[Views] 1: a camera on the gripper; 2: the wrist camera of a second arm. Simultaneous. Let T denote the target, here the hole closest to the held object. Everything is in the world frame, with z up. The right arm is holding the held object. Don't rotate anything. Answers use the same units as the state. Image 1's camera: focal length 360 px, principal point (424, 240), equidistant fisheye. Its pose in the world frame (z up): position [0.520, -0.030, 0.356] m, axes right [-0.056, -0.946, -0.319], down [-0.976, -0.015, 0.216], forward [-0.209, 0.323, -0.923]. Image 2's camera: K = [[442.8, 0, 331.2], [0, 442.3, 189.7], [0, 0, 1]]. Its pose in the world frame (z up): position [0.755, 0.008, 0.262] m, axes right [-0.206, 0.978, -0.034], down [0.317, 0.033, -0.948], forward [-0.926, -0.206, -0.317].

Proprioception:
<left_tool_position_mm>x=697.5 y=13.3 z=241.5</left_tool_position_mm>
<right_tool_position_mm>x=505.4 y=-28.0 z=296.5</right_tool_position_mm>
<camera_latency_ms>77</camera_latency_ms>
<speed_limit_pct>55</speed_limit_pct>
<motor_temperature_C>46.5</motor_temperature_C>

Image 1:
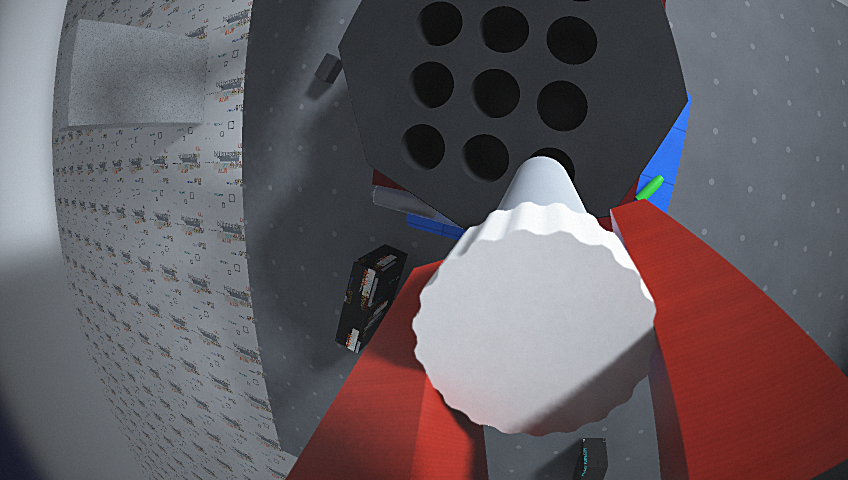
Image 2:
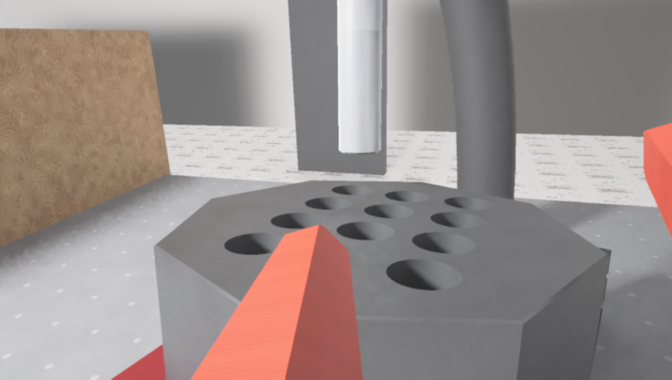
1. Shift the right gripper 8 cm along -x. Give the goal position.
x=425.4 y=-28.0 z=296.5
